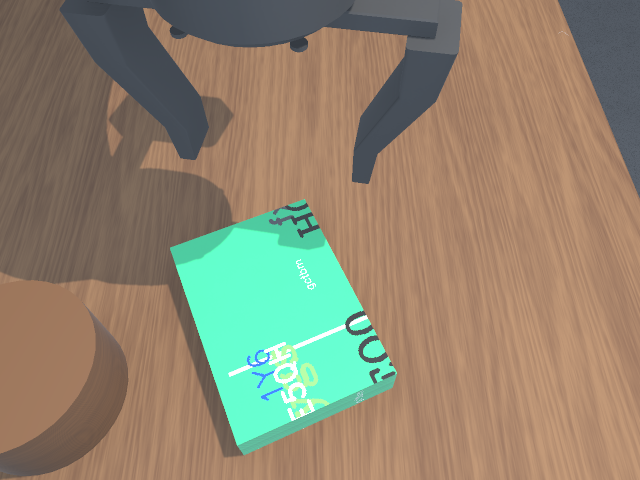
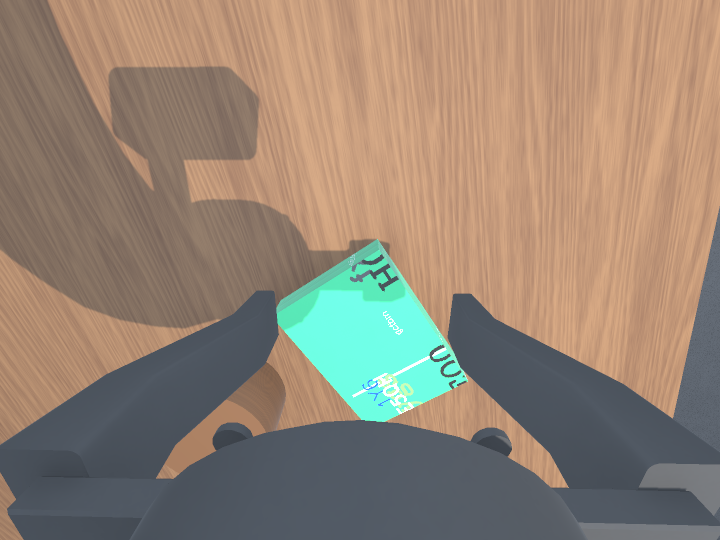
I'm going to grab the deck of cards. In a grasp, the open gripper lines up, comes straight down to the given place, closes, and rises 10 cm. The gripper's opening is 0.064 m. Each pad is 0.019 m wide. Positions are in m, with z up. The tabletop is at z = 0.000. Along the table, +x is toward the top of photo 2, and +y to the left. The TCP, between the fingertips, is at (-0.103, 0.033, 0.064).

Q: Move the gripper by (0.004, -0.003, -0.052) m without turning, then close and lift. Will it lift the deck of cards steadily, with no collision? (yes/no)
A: no

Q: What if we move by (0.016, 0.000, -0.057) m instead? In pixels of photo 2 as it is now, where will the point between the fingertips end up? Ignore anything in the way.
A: (364, 233)

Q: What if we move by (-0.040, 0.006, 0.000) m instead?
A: (349, 400)

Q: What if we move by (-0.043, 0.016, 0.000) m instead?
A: (325, 404)

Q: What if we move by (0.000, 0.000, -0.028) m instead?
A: (363, 284)

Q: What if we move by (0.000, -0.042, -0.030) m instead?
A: (456, 283)

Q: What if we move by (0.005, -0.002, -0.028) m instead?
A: (367, 273)

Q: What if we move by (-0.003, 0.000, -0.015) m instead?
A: (363, 303)

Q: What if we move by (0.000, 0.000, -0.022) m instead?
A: (363, 290)
